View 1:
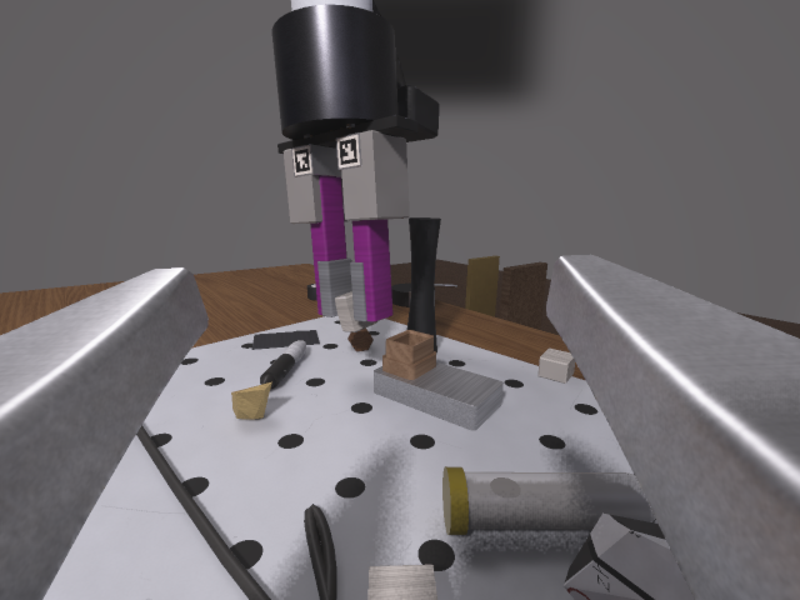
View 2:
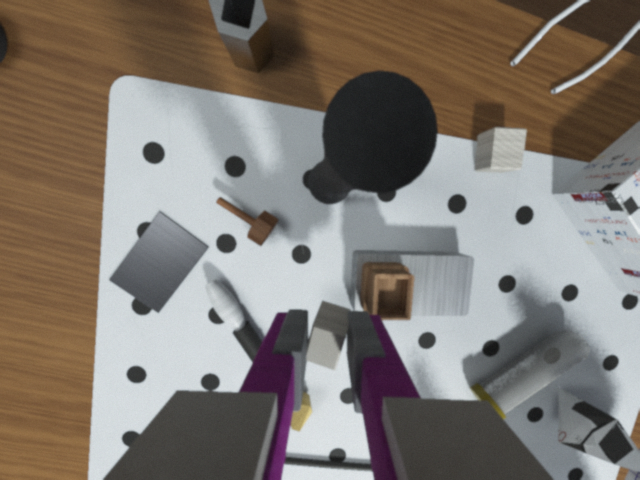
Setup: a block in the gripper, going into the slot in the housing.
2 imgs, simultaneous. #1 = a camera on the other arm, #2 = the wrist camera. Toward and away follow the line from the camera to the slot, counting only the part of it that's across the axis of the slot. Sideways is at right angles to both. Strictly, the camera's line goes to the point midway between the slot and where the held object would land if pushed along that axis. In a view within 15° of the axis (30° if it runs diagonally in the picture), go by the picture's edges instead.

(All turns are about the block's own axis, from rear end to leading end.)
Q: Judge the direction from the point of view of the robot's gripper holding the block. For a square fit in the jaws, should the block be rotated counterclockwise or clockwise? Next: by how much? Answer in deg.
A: counterclockwise, 13°

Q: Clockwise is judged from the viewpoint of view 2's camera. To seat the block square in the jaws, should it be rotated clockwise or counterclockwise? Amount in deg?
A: counterclockwise, 13°
